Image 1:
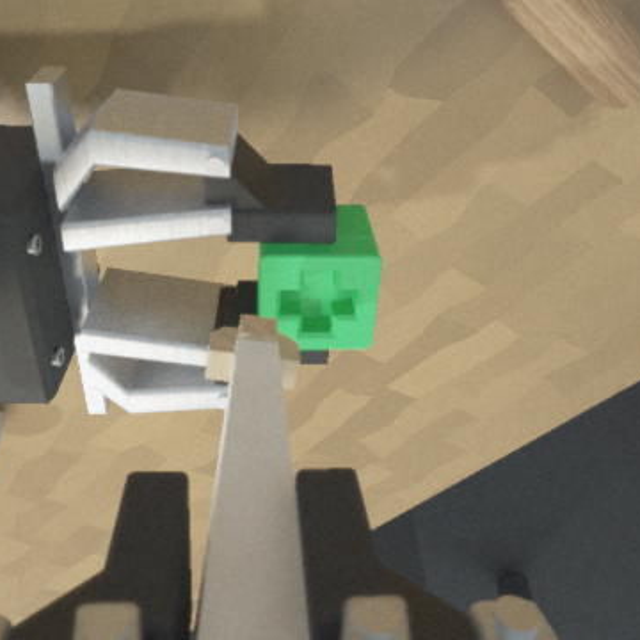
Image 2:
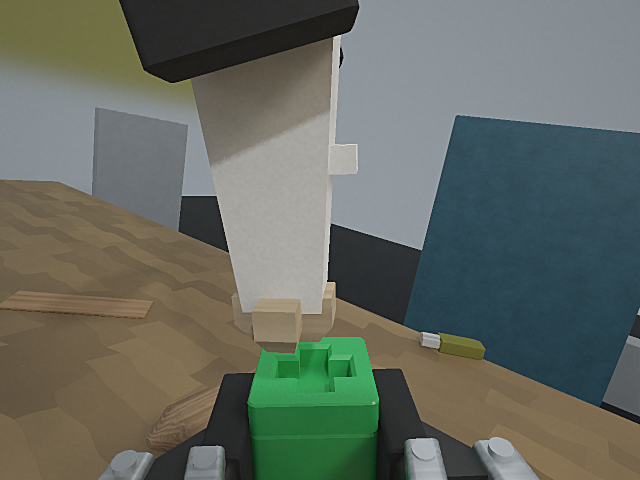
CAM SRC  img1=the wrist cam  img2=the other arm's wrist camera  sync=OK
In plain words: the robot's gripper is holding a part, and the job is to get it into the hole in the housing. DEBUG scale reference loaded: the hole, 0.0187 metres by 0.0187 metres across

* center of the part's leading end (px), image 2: (288, 334)
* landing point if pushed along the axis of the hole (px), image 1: (252, 290)
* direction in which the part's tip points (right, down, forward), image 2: [0.04, 0.96, 0.28]

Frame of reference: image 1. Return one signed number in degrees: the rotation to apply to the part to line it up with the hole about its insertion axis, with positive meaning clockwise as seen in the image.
-8

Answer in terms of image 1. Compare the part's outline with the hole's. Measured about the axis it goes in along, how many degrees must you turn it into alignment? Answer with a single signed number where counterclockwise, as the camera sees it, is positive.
+8 degrees

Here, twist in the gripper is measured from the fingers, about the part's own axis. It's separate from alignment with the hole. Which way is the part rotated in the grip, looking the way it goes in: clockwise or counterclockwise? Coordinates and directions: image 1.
clockwise

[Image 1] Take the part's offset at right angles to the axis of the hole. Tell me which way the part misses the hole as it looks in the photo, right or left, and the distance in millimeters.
Left, 15.4 millimeters

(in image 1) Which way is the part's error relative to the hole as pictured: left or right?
Left
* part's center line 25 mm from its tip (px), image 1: (250, 428)

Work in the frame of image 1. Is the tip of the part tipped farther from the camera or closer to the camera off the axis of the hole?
farther

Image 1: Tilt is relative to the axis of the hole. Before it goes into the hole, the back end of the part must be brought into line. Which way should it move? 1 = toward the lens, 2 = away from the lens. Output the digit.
2

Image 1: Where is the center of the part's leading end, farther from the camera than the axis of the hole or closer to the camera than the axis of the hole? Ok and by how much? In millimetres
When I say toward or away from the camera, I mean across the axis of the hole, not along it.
6.0 mm closer

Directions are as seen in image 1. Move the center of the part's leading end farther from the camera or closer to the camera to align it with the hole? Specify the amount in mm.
6.0 mm farther
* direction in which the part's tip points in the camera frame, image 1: [0.00, -0.48, 0.88]
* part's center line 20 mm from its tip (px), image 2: (281, 236)
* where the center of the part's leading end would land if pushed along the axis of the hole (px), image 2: (291, 410)
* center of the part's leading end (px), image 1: (253, 339)
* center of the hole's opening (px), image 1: (318, 305)
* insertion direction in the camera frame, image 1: [-0.02, -0.50, 0.86]
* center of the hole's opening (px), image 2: (313, 365)
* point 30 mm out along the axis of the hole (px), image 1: (332, 398)
